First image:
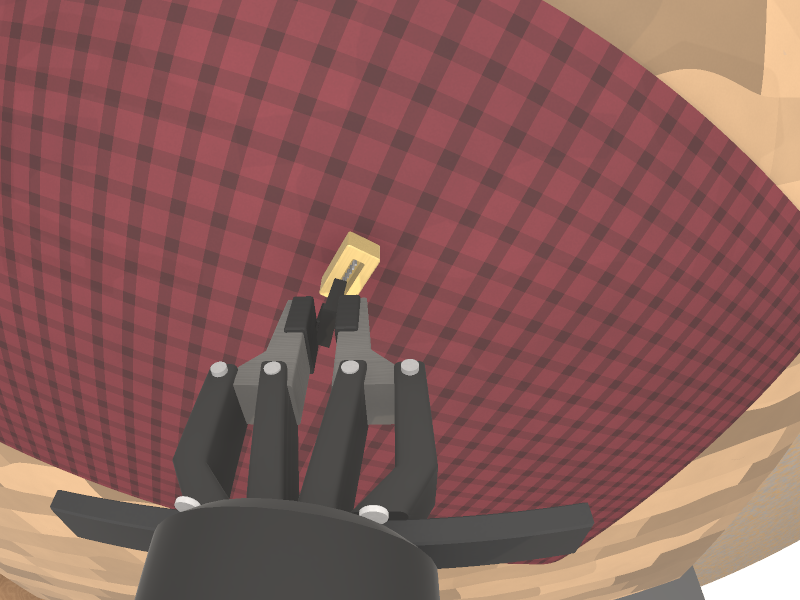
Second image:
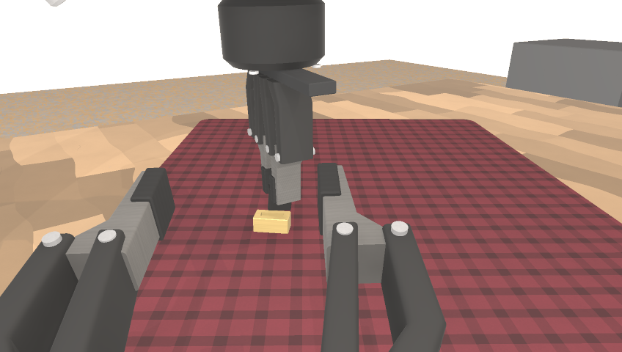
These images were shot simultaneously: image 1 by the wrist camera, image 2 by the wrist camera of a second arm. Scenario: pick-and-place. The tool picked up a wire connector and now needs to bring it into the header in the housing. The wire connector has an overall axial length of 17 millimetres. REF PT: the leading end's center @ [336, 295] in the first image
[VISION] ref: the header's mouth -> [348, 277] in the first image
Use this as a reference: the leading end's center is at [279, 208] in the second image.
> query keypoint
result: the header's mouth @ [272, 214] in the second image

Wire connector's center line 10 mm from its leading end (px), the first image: [330, 314]
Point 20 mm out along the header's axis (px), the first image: [346, 312]
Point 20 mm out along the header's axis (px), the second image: [271, 187]
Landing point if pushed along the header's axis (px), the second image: [279, 216]
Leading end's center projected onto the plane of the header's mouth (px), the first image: [338, 286]

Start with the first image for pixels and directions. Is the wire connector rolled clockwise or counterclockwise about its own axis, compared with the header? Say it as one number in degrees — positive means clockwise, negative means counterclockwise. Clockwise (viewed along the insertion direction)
-14.9

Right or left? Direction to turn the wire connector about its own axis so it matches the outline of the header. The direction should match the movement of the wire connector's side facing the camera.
Right

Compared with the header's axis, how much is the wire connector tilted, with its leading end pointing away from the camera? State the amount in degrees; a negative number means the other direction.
-4.1

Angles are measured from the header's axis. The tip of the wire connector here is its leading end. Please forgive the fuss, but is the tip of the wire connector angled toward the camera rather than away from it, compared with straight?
Yes

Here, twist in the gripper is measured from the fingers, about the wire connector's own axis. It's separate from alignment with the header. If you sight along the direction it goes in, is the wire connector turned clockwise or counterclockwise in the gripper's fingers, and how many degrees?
Clockwise, 16.6 degrees

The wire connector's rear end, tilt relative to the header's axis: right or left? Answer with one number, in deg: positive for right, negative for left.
-7.7

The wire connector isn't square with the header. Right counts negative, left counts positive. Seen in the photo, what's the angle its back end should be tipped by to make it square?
-7.7°

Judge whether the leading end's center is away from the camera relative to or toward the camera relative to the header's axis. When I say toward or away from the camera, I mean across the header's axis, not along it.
Away

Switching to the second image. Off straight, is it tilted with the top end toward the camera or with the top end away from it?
Top toward

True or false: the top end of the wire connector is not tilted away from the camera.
True

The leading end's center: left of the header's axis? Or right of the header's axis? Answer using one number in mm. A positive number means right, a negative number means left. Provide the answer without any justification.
4.8

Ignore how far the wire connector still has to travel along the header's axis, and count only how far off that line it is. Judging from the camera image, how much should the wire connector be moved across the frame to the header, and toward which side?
4.8 mm toward the left
